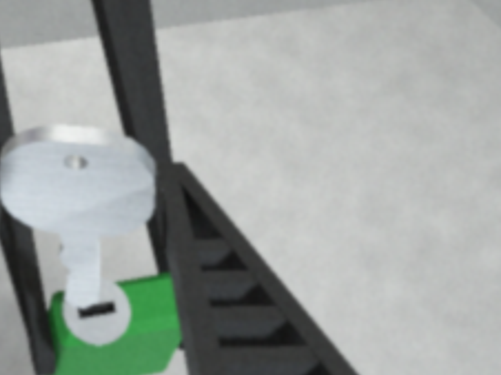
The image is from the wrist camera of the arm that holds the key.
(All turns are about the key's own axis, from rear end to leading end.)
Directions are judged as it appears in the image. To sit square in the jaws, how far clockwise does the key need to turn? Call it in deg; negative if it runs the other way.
-7
